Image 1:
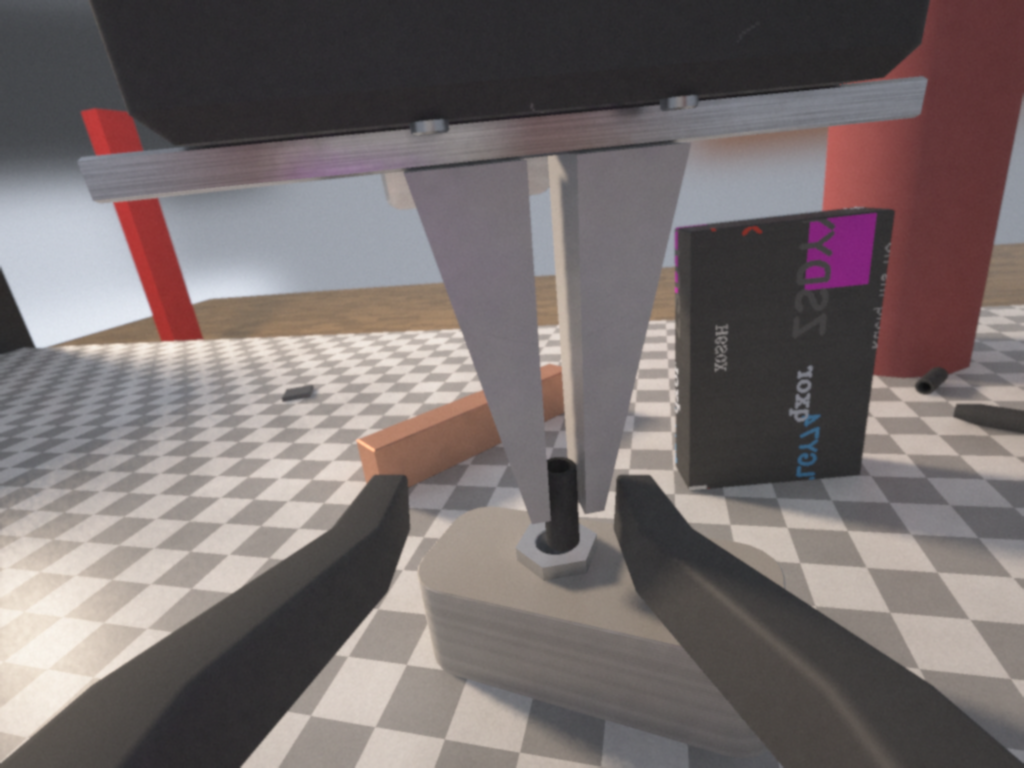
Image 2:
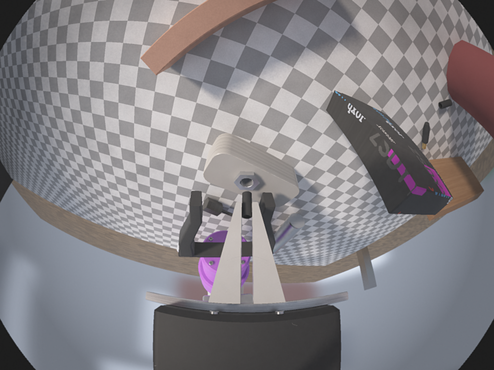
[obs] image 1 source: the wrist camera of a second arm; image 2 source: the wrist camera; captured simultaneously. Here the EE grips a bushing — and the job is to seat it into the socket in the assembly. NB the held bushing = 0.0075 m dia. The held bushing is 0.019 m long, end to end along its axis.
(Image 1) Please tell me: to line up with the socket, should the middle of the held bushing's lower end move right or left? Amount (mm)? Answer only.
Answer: 1.5 mm left

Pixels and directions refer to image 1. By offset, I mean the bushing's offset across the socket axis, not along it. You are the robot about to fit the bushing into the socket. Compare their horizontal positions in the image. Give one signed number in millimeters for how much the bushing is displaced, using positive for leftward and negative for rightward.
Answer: -1.5 mm

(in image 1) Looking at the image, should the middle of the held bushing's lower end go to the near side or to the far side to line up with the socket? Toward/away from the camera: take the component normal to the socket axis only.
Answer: far side

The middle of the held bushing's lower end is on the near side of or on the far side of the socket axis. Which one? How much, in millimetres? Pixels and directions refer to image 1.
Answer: 6.7 mm to the near side

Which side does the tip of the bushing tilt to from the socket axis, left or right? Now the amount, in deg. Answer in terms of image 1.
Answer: 1° left
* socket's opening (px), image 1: (556, 540)
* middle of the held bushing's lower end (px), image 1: (563, 539)
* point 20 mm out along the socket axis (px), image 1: (549, 466)
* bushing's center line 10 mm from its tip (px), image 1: (560, 502)
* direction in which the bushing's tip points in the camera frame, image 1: [0.09, 0.90, 0.42]
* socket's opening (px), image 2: (246, 182)
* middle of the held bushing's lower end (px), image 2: (247, 193)
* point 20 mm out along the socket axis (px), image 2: (246, 204)
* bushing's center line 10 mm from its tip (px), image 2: (247, 205)
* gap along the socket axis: 5.2 mm
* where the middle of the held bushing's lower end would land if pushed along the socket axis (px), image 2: (247, 188)
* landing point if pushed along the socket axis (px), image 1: (564, 558)
